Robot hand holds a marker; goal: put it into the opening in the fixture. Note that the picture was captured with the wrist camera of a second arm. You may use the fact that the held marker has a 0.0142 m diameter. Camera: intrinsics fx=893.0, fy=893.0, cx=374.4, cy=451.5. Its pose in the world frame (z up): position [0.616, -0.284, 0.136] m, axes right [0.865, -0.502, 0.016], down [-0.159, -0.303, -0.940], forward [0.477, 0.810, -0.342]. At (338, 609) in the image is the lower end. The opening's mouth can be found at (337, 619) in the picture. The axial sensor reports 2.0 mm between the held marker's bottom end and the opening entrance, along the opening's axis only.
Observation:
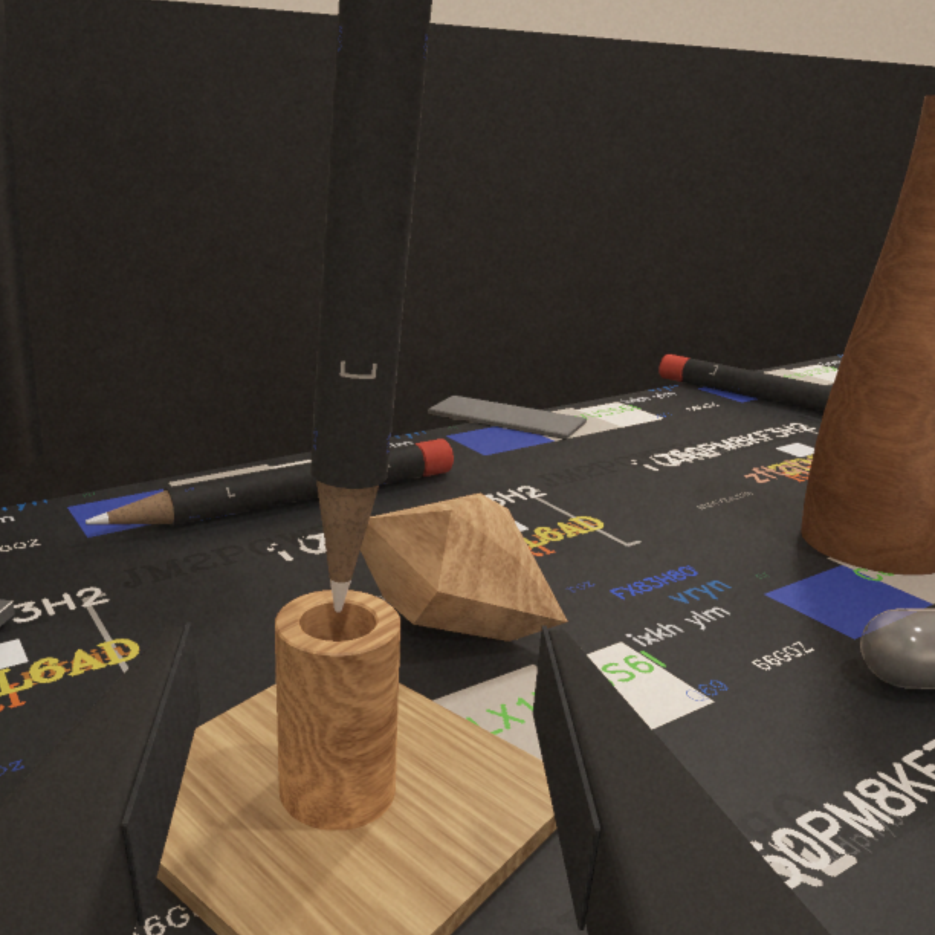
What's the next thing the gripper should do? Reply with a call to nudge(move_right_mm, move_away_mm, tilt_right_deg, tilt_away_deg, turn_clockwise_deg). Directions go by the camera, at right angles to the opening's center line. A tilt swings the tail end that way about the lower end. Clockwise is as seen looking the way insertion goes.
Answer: nudge(-0.1, -0.3, -4, 1, 0)
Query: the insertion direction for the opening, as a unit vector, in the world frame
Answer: [0.00, 0.00, -1.00]
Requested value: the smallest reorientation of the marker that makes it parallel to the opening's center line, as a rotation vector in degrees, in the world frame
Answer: [-3, -3, 0]
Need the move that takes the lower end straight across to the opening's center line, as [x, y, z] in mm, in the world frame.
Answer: [-0.2, -0.2, 0.0]
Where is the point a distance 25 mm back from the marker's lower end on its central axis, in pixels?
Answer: (347, 493)
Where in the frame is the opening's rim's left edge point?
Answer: (299, 619)
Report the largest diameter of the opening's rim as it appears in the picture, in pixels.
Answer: 76
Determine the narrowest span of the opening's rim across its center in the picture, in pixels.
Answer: 39
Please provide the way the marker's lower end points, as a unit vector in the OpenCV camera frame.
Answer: [-0.08, 0.93, 0.36]
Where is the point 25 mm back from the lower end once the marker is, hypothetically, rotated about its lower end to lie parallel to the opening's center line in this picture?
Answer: (338, 491)
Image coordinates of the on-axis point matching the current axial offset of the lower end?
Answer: (337, 610)
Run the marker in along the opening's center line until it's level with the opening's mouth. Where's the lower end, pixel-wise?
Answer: (338, 618)
